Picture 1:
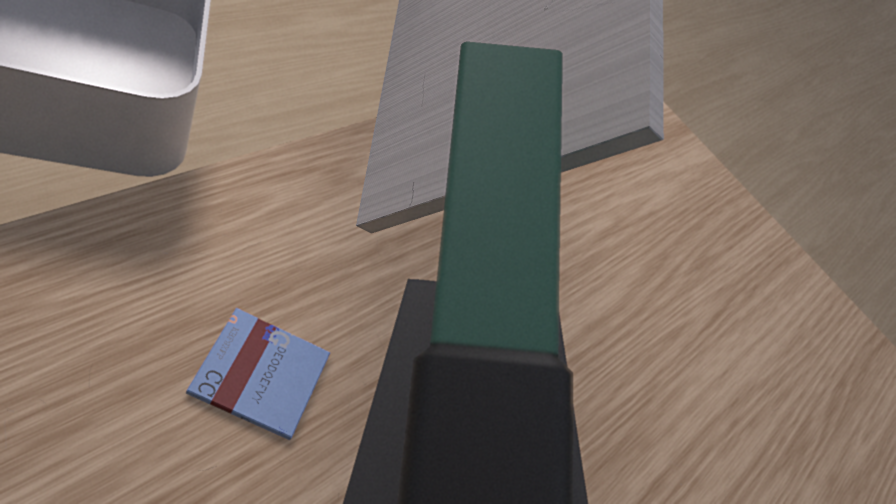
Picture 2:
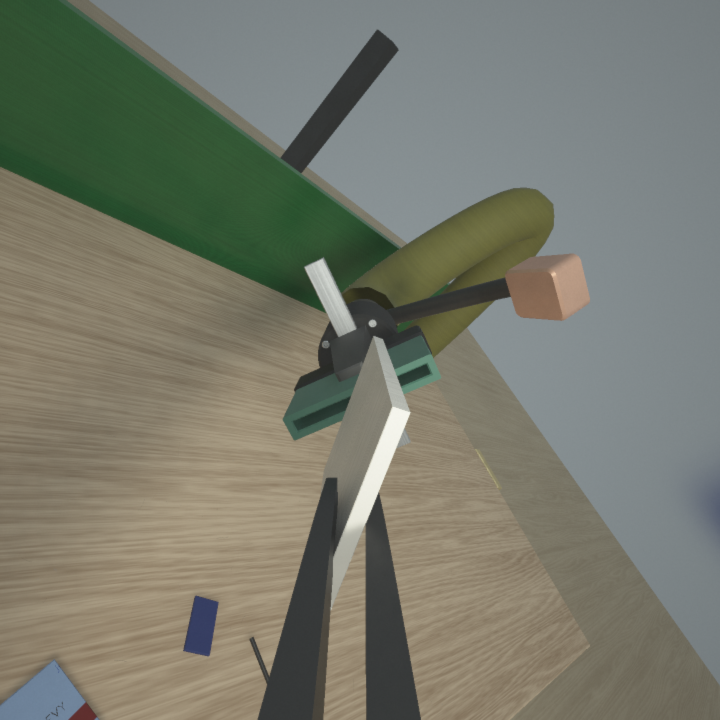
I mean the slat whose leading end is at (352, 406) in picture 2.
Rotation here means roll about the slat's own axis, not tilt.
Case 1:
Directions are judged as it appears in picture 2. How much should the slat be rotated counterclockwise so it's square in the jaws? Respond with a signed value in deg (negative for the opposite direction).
20
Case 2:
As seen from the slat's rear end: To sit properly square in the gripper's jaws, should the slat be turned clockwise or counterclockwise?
Counterclockwise
